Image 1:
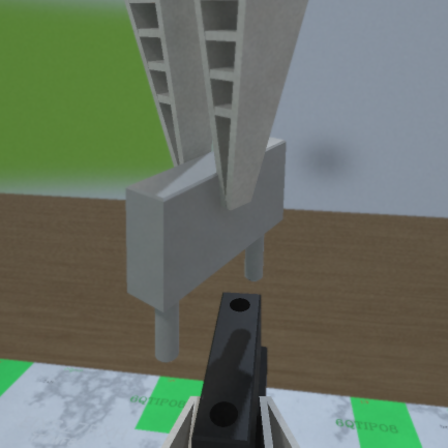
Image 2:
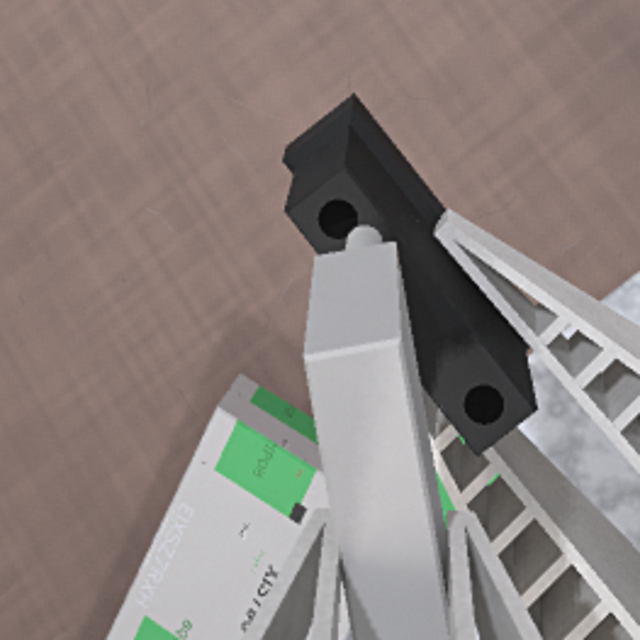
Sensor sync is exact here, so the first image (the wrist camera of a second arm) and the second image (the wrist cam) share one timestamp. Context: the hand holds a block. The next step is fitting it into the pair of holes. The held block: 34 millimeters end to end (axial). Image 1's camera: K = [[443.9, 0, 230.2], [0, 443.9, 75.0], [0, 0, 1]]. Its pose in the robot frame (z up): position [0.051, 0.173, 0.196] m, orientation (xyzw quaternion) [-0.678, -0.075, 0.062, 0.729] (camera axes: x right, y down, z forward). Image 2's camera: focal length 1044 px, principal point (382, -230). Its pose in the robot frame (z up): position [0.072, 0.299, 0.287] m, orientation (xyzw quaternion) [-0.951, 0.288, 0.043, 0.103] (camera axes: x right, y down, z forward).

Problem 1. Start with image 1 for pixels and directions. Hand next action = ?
Tilt the block's rear end 2 degrees left, pivoting on its leading end. Twist it 28 degrees counterclockwise, as seen from its rear end. Move the block 3.5 mm right and 0.9 mm towards the camera. Then push it straight in.
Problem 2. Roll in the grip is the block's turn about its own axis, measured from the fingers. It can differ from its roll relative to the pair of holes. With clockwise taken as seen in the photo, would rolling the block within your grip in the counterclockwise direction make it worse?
Yes
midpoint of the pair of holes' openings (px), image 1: (233, 350)
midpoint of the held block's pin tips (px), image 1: (215, 311)
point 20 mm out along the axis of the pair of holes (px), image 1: (231, 264)
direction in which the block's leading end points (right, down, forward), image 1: [-0.02, 0.99, 0.15]
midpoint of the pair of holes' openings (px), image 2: (410, 311)
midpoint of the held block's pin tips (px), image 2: (386, 366)
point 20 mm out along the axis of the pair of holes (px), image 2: (412, 409)
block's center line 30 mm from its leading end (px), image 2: (391, 550)
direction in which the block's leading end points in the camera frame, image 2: [-0.01, 0.01, 1.00]
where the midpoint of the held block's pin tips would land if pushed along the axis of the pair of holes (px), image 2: (387, 326)
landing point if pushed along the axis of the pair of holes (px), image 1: (216, 348)
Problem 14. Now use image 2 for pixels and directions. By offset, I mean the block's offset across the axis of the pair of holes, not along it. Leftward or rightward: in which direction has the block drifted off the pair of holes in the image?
Leftward
